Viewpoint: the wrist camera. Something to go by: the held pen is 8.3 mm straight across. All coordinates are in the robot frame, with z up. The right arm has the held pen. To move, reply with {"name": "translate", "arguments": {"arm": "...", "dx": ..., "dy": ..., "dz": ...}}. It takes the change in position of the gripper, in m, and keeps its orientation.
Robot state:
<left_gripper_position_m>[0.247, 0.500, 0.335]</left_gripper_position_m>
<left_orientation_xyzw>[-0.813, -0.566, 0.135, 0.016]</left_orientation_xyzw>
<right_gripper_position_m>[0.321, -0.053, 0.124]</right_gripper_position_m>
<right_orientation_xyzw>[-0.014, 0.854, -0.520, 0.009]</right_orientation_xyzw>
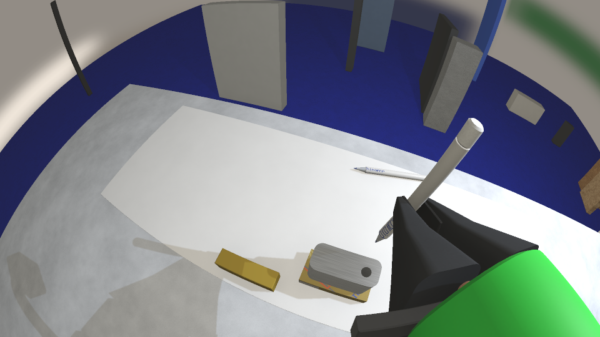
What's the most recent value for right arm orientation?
[-0.014, 0.854, -0.520, 0.009]
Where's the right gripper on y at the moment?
-0.053
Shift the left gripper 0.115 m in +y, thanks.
{"name": "translate", "arguments": {"arm": "left", "dx": 0.000, "dy": 0.115, "dz": 0.000}}
